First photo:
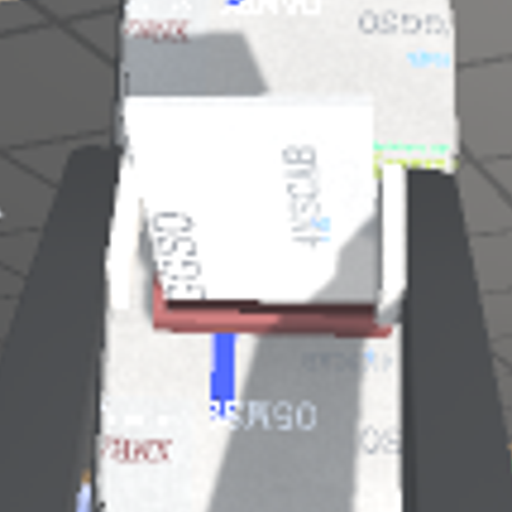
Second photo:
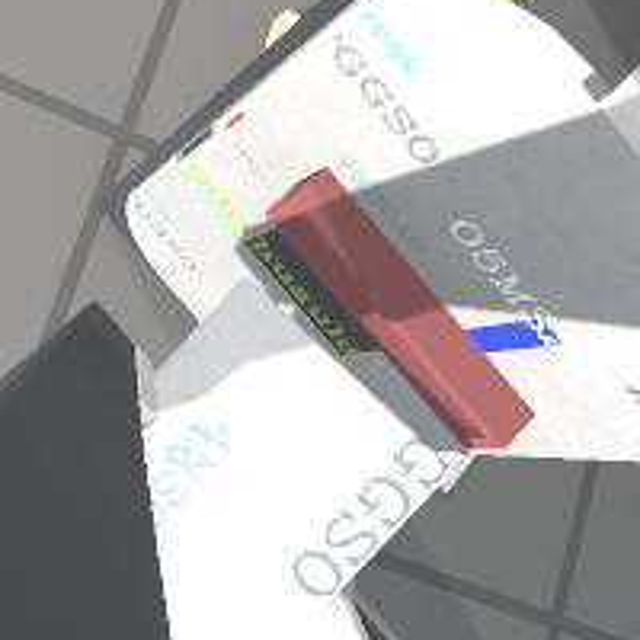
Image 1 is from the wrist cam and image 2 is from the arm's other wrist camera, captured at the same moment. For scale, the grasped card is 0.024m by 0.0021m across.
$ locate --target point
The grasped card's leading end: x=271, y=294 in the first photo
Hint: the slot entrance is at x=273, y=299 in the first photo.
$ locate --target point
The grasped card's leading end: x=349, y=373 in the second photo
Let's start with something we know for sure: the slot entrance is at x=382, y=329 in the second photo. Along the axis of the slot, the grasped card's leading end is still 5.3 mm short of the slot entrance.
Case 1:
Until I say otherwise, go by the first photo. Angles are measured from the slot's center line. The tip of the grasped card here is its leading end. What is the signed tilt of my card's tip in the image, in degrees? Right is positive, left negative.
7.9°
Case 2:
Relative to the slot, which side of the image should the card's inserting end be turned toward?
Left
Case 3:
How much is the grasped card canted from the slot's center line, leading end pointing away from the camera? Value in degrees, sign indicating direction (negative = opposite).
-17.6
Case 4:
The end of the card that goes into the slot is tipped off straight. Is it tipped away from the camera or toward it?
toward
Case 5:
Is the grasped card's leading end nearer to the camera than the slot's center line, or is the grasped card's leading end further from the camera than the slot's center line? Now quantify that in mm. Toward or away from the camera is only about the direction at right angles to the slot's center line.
Nearer, 1 mm
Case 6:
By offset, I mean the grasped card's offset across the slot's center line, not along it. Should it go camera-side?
No.
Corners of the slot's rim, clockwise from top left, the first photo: x=165, y=282, x=381, y=288, x=381, y=316, x=163, y=310
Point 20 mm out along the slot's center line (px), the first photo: x=279, y=244
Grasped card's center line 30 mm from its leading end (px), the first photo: x=247, y=115
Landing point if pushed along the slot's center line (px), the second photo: x=390, y=331
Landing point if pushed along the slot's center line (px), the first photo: x=270, y=307
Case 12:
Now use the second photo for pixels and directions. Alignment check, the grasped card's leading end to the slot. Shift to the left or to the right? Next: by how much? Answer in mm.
Left, 1 mm
